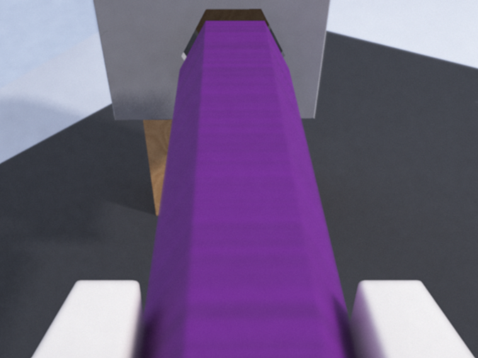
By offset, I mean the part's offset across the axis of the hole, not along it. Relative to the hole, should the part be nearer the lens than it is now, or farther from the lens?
Farther
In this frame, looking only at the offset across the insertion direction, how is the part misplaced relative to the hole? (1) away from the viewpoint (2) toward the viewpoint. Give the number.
2
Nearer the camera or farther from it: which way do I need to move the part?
Farther from it.
